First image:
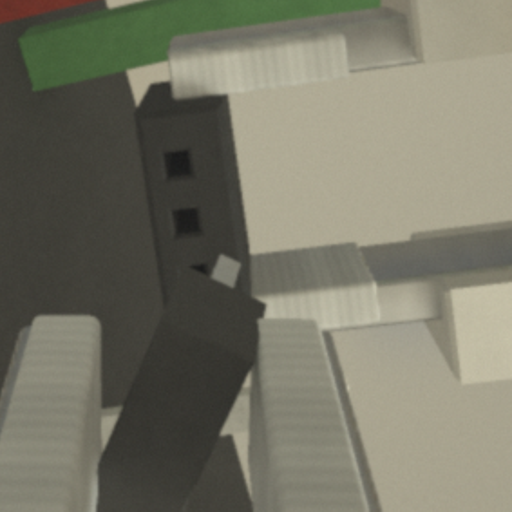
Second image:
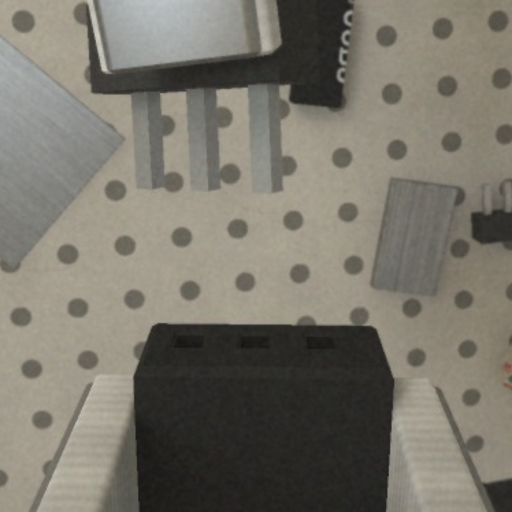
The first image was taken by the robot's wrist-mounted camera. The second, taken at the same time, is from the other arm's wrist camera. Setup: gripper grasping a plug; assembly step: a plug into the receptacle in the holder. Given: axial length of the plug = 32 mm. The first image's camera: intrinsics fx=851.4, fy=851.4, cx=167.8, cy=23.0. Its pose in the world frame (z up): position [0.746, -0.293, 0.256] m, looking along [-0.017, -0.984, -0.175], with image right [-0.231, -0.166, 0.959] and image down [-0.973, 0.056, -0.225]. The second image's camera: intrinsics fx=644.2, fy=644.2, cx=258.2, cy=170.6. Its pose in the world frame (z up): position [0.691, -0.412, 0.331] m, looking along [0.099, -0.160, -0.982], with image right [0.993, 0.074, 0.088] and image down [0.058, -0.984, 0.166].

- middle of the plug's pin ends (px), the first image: [200, 326]
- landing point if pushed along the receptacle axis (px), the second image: [208, 347]
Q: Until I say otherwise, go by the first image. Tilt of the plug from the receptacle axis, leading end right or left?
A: right
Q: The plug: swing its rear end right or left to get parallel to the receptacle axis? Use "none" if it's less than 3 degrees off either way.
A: right
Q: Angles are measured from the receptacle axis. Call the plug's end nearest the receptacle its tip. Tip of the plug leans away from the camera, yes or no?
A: No
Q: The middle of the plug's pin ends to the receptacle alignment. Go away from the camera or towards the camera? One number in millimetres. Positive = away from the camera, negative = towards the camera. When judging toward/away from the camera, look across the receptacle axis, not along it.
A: -7
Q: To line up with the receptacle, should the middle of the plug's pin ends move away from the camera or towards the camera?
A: towards
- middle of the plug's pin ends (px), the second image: [205, 189]
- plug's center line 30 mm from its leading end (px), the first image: [160, 441]
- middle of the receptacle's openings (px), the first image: [185, 222]
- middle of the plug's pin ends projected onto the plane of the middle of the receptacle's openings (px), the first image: [206, 260]
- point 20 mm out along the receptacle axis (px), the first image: [178, 260]
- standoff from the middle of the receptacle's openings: 29 mm
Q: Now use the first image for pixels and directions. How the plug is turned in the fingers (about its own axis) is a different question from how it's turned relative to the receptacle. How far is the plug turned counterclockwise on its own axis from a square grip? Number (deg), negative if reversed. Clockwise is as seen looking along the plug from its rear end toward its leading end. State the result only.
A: -21
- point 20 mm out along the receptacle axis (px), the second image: [255, 235]
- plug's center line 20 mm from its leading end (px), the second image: [200, 69]
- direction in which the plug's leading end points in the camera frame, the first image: [0.22, -0.18, 0.96]
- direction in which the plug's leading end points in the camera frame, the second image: [0.04, 1.00, 0.09]
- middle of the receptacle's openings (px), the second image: [255, 339]
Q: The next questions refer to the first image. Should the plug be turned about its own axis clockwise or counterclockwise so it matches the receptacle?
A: counterclockwise
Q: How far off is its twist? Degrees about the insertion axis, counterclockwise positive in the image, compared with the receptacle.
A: -30
